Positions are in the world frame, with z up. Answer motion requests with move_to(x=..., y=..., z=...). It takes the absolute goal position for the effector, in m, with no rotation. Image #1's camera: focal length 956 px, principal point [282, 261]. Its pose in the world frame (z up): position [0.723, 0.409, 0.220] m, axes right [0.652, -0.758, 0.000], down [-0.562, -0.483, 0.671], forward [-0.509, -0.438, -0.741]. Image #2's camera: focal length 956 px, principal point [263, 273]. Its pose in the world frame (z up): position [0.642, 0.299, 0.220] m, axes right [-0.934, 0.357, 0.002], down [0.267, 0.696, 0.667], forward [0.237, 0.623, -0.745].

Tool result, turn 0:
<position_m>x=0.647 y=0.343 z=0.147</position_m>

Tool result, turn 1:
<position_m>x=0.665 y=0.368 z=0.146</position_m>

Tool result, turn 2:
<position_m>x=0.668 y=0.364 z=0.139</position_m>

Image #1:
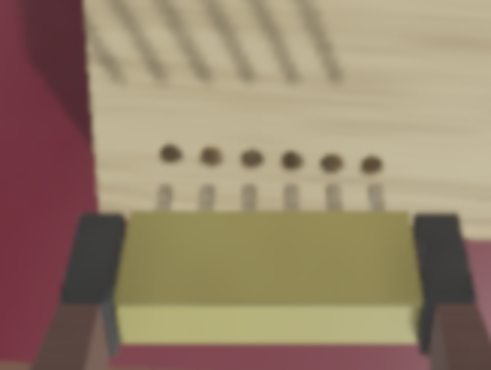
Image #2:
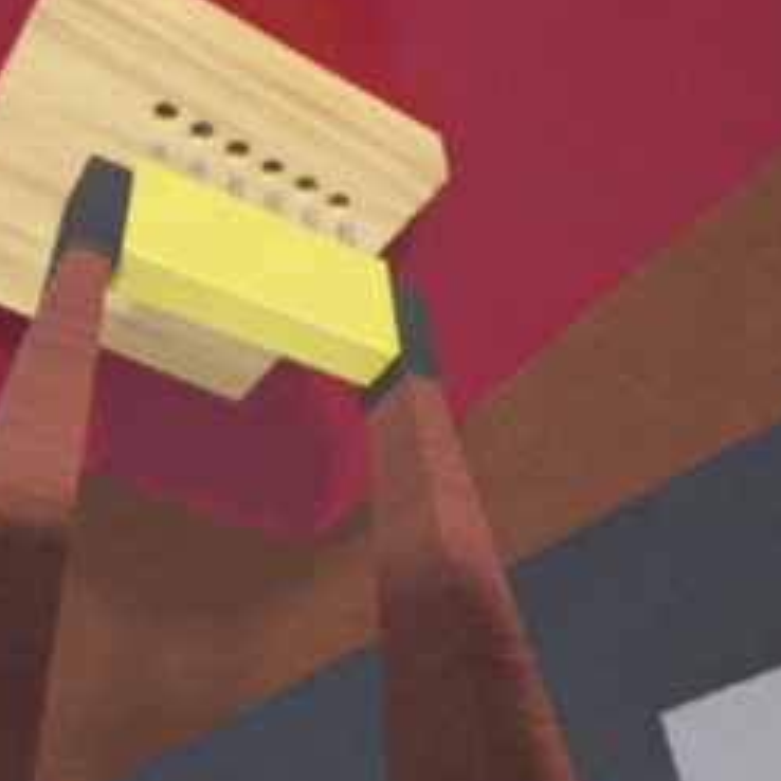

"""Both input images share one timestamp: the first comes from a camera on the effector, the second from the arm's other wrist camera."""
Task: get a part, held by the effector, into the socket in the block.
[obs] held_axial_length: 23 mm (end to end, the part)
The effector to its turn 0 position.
move_to(x=0.647, y=0.343, z=0.147)
